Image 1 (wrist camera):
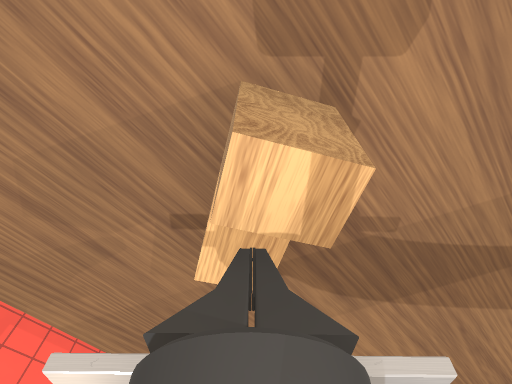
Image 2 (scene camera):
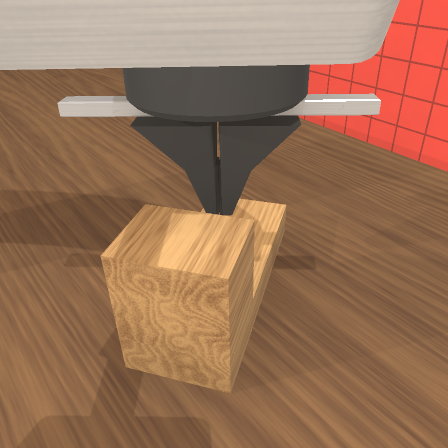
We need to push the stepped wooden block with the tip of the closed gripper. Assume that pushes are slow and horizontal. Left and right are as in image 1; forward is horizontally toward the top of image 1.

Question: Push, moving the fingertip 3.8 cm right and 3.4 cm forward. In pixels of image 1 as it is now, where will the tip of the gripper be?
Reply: (352, 188)

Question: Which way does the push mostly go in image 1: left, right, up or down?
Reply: right

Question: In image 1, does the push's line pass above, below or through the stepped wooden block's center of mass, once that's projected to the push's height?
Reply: Below it

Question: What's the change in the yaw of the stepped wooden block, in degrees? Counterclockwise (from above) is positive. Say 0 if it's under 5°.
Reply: 17
